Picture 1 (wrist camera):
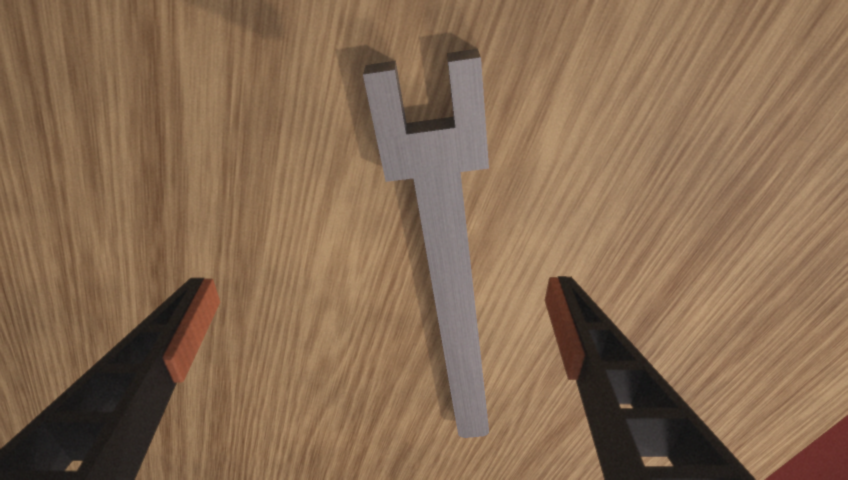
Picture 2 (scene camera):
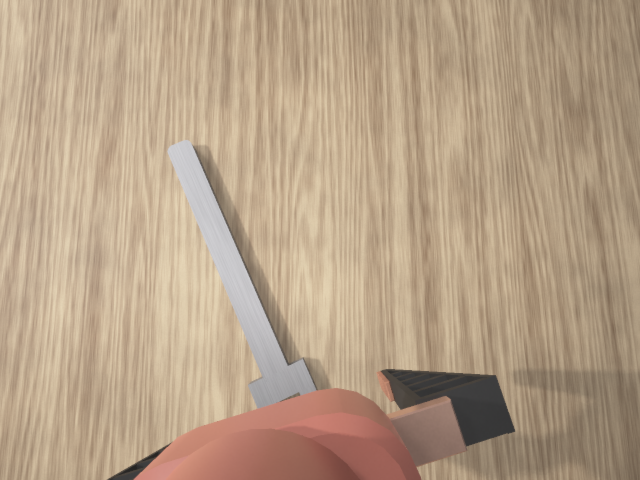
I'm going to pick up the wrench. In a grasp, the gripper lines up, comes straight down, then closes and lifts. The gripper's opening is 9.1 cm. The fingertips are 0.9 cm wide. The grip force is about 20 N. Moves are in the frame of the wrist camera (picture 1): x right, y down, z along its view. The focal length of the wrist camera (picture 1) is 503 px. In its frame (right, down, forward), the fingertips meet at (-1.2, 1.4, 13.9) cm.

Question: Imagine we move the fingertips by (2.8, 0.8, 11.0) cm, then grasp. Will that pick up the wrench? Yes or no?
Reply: Yes
